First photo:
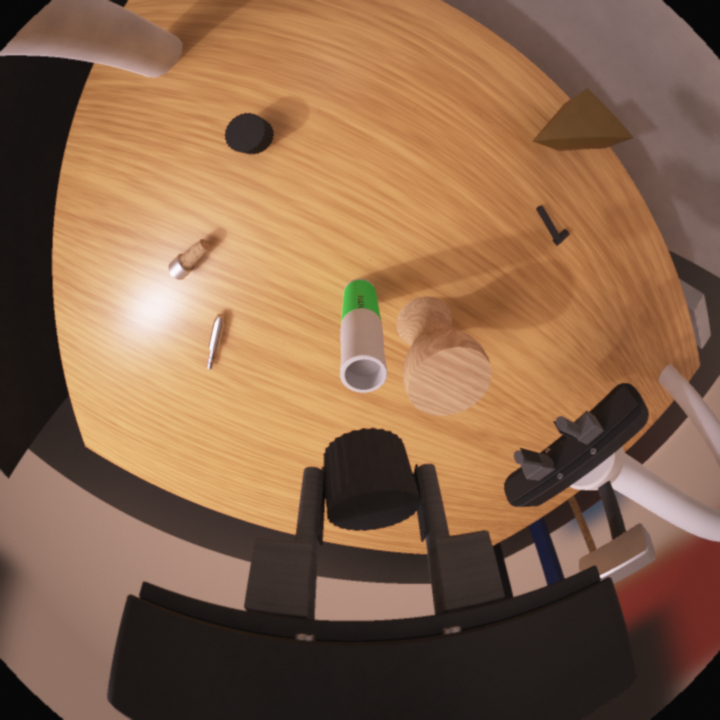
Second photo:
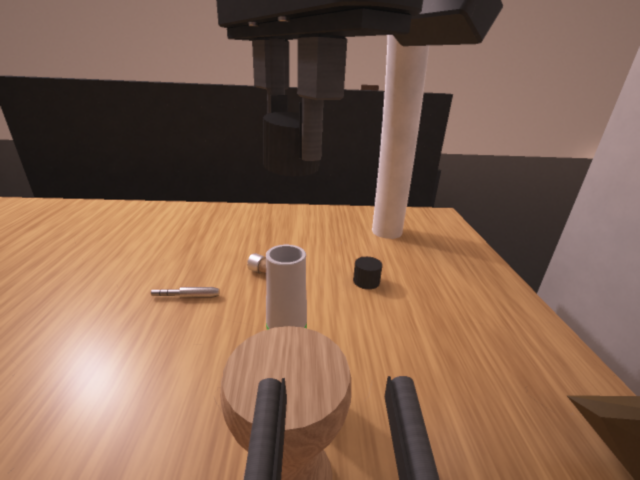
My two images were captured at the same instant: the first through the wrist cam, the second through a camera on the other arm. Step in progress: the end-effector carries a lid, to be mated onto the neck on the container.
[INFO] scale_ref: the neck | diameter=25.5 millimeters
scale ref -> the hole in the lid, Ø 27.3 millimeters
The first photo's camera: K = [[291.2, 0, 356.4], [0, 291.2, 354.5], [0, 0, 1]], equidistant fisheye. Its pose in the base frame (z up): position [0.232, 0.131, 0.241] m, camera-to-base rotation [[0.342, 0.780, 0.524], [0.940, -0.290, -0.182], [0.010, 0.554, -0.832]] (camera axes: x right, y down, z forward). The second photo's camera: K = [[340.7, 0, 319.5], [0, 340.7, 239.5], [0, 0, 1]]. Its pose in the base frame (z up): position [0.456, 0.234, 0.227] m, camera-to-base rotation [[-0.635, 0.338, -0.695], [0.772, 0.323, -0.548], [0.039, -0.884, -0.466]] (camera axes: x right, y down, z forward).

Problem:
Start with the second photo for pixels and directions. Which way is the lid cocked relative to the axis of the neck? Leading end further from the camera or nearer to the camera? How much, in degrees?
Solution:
6 degrees further

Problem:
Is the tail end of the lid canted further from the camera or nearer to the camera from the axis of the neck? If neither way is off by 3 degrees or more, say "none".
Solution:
Nearer

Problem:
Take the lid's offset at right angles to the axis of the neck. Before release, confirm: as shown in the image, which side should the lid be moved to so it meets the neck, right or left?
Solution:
Left

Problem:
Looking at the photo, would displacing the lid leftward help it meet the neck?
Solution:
Yes

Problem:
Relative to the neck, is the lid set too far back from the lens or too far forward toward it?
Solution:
Too far back from the lens, 3 mm.

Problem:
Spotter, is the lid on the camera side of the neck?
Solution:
No

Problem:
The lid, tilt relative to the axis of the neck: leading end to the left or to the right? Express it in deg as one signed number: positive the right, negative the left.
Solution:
-3
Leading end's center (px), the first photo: (364, 454)
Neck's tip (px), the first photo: (363, 375)
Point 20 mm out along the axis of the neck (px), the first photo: (365, 400)
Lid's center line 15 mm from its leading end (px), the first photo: (370, 487)
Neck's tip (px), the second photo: (286, 253)
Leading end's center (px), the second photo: (291, 165)
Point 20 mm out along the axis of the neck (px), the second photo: (285, 225)
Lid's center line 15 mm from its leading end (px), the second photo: (292, 138)
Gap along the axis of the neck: 56 mm
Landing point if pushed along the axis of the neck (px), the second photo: (291, 251)
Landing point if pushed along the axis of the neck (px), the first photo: (361, 368)
